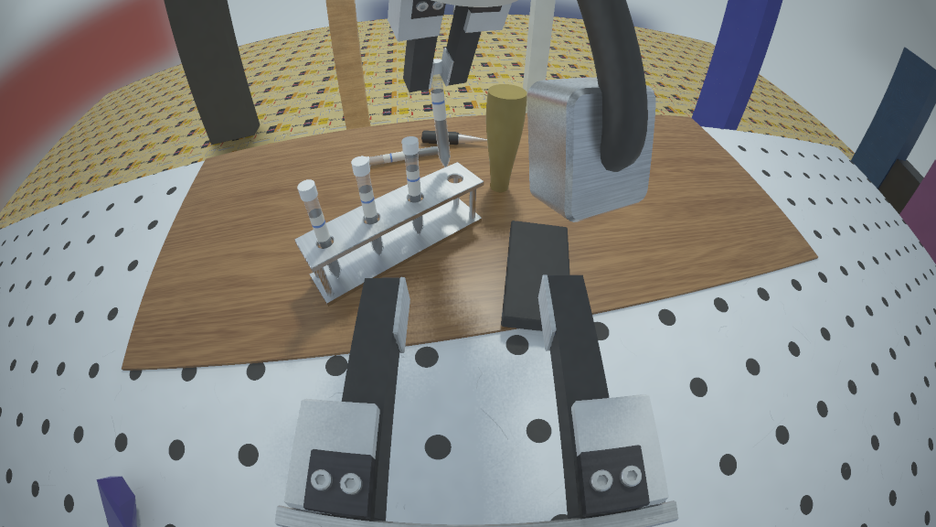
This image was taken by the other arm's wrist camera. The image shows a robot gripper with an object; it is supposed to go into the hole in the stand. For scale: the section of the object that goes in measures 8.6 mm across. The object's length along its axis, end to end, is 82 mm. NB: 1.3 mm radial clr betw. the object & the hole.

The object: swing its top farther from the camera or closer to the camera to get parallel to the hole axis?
Closer

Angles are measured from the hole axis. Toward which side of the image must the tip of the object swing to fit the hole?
Left

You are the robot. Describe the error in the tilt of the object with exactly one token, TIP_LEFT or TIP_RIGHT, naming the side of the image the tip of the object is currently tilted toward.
TIP_RIGHT

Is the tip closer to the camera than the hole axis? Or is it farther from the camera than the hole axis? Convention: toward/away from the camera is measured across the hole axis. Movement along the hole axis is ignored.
Farther

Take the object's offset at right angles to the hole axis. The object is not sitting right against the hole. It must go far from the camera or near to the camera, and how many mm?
Near to the camera, by 8.7 mm.

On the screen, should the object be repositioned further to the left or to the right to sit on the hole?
It should be repositioned further to the right.

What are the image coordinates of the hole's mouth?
(455, 178)

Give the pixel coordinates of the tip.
(445, 166)

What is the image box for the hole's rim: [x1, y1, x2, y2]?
[447, 173, 462, 182]

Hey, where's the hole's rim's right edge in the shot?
(462, 178)

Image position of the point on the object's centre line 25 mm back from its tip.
(442, 137)

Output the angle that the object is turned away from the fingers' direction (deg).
29

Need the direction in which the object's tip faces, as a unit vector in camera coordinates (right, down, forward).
[0.06, 0.67, 0.74]

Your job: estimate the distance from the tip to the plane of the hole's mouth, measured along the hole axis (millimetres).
4.5

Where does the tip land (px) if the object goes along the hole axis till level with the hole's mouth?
(445, 171)
